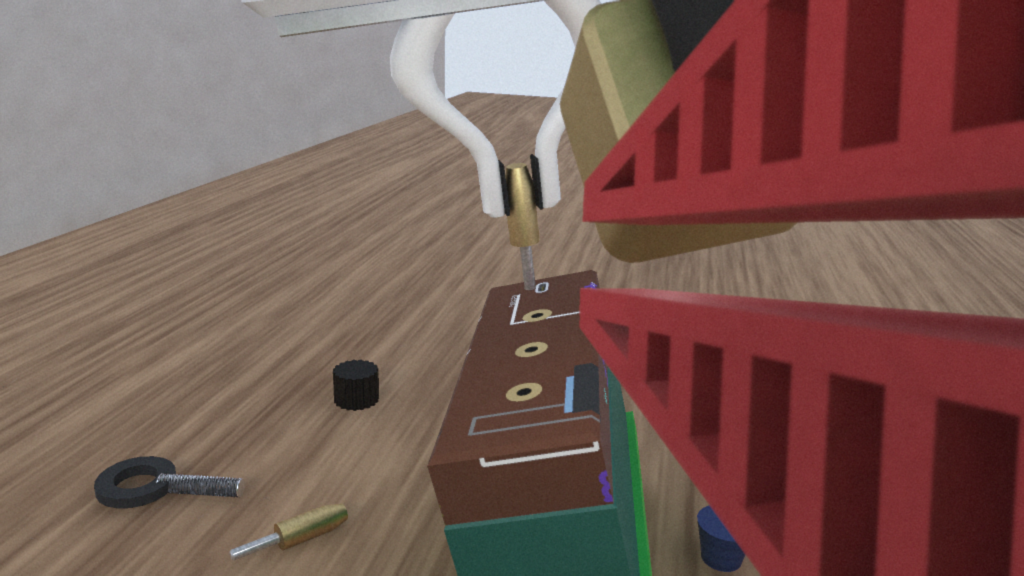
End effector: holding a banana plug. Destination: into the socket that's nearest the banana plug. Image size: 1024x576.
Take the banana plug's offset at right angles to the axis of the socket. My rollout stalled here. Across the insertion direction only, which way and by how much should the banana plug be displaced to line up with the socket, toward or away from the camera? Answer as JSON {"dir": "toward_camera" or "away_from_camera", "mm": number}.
{"dir": "toward_camera", "mm": 7.3}
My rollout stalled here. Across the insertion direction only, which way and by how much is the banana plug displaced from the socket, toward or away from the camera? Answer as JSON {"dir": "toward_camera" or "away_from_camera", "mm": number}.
{"dir": "away_from_camera", "mm": 7.3}
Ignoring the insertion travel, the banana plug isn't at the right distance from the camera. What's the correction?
Bring it closer to the camera.
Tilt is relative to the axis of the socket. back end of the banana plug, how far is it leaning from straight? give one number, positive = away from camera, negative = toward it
-5°
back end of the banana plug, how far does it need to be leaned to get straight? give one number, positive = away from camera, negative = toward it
+5°
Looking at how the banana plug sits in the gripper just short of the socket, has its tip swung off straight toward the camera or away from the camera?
Its tip has swung 5° away from the camera.
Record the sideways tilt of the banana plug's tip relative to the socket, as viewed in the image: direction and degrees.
Left, 6°
